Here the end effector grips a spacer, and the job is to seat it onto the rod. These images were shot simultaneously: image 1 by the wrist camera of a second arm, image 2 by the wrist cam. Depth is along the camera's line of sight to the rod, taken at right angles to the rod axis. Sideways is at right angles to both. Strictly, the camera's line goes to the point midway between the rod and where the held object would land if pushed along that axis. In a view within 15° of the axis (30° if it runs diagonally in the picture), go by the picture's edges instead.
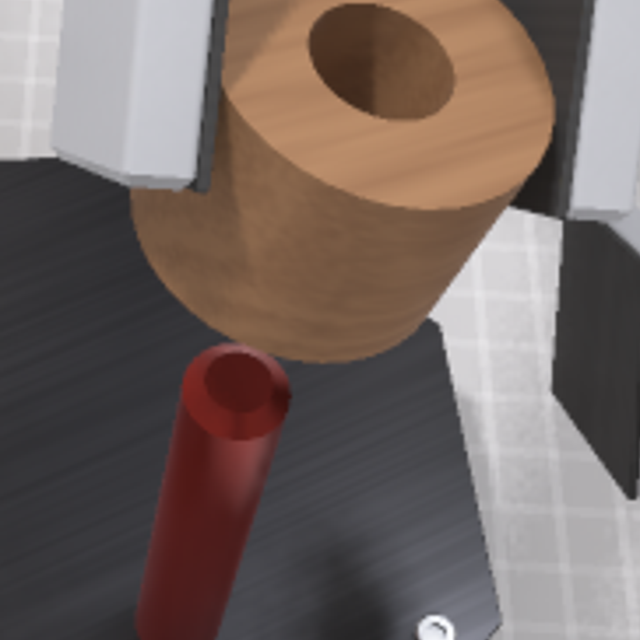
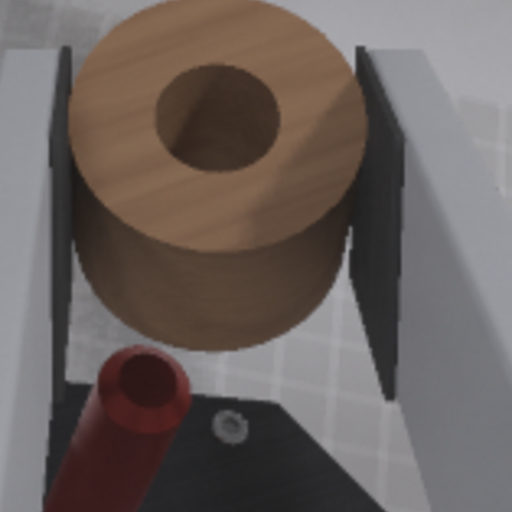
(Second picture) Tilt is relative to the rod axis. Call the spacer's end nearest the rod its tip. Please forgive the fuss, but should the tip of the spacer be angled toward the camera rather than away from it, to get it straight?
Yes

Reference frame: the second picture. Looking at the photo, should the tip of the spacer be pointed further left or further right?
It should be pointed further left.

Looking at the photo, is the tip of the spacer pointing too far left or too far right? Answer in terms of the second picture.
It's pointing too far right.

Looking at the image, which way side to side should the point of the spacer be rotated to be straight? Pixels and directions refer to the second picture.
Left

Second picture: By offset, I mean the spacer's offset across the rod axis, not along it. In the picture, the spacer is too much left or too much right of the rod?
Too much left

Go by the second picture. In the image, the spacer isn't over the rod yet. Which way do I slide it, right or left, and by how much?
Right, 1 mm

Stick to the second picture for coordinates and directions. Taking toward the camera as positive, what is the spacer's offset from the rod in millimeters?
-1 mm
